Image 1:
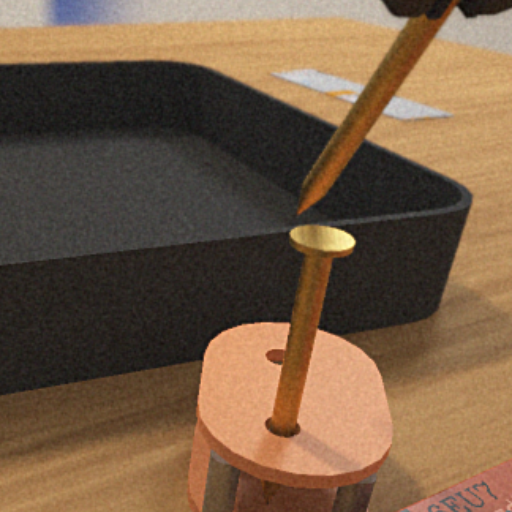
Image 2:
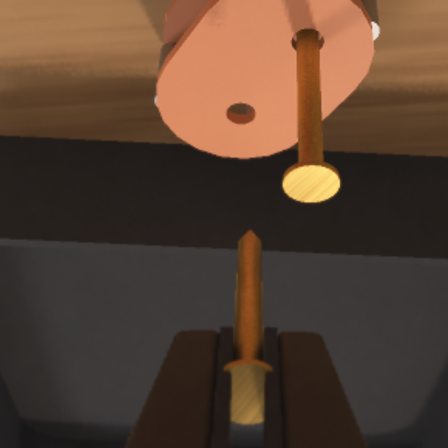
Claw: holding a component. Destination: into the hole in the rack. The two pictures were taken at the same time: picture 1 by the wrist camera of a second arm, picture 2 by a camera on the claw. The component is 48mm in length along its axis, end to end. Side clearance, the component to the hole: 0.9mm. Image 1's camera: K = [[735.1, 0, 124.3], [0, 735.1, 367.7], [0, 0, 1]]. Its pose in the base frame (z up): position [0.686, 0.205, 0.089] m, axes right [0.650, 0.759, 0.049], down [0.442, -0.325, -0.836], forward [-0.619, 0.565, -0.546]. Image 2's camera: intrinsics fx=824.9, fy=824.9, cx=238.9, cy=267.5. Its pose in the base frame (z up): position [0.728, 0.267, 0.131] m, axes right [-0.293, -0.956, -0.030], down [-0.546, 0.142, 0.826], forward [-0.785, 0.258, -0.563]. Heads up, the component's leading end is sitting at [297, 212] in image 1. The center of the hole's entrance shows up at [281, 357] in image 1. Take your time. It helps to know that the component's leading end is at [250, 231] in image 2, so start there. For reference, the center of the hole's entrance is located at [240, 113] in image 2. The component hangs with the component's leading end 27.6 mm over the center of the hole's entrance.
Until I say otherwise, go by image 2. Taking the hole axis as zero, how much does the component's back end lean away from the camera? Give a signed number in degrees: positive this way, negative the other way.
-30

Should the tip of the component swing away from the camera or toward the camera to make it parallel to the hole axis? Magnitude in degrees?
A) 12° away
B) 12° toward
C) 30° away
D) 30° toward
D

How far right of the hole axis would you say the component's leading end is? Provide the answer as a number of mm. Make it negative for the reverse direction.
+2

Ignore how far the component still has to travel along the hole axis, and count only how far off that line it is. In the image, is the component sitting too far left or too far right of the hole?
Right
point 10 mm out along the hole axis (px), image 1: [290, 308]
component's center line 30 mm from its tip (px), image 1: [402, 55]
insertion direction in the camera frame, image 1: [-0.05, 0.84, 0.55]
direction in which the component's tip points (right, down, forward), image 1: [-0.23, 0.47, 0.85]
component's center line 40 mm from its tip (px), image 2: [248, 357]
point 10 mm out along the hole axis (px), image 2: [239, 153]
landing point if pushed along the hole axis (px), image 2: [253, 113]
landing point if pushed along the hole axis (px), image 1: [270, 359]

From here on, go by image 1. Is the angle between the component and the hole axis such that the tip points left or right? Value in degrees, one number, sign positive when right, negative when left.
-18

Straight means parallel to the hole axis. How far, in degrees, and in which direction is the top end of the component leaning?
18° to the right
